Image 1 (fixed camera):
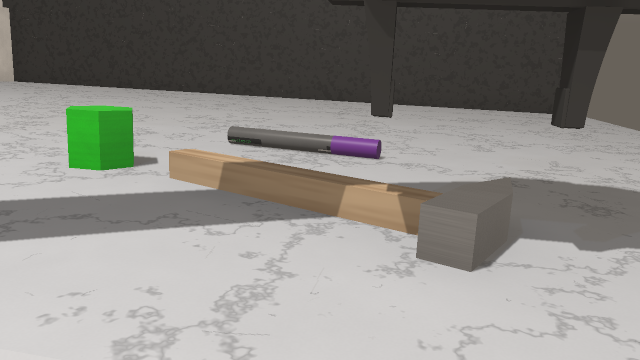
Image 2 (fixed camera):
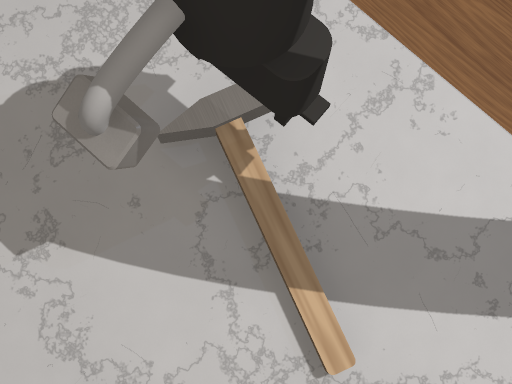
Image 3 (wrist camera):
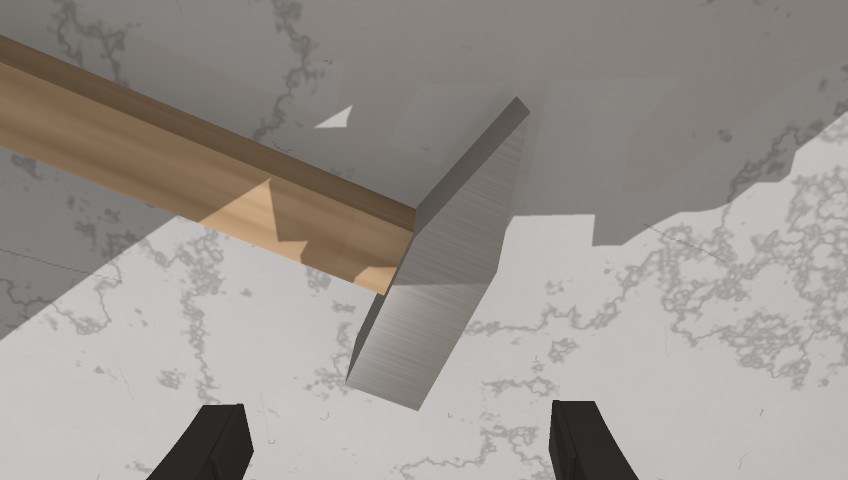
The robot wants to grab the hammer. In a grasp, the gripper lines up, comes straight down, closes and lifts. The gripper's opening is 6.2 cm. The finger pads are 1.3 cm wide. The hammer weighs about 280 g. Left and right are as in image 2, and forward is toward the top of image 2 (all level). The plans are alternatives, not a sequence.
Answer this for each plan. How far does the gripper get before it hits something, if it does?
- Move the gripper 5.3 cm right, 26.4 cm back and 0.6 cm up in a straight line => All the way
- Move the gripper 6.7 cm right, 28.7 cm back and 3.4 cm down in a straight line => About 21.2 cm
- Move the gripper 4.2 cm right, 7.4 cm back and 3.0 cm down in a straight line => All the way
